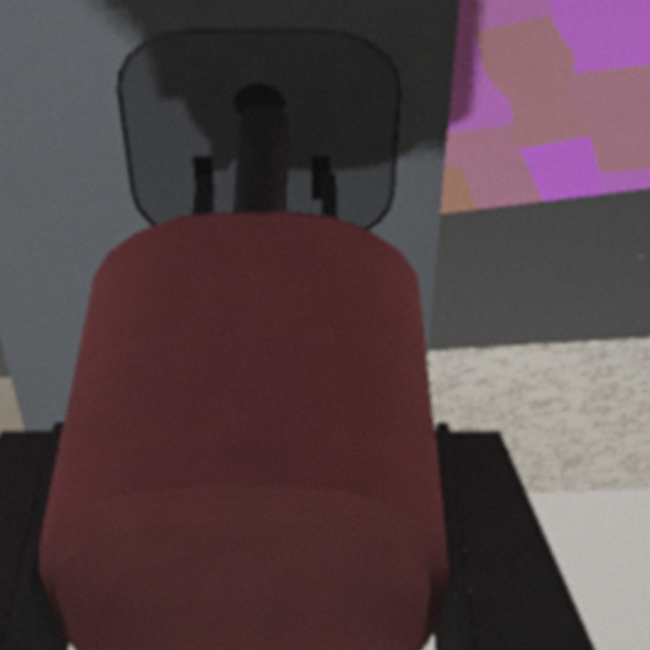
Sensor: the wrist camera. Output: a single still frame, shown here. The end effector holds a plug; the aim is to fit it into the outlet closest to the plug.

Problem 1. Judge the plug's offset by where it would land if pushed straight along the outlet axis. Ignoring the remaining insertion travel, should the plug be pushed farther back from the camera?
Yes.
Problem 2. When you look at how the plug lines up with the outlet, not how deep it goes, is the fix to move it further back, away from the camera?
Yes
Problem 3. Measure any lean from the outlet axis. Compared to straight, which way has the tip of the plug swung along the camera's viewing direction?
Toward the camera
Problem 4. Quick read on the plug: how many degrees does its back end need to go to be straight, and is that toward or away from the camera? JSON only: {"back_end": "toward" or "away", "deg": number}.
{"back_end": "toward", "deg": 3}
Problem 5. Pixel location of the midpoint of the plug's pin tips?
(266, 158)
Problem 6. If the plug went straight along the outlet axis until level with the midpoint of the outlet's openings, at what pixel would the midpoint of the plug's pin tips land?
(267, 127)
